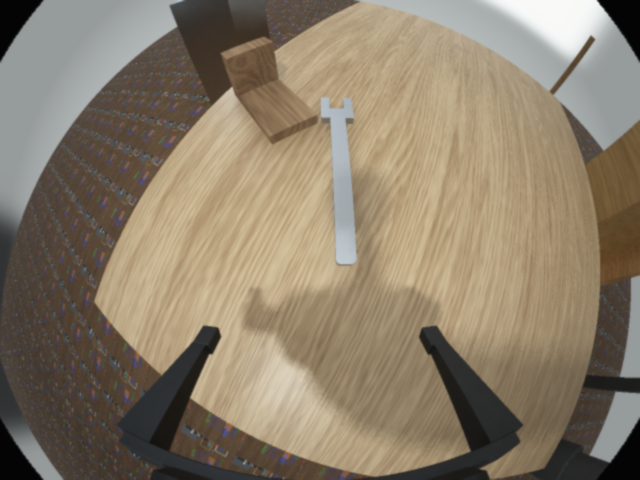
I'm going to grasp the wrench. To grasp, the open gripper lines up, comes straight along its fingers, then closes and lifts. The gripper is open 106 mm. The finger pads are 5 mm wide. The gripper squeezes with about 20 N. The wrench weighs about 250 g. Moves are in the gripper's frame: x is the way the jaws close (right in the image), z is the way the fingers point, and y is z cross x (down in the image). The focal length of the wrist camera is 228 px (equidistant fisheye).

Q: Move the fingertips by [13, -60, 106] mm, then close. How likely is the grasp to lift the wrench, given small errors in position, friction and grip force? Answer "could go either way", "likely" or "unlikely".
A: unlikely
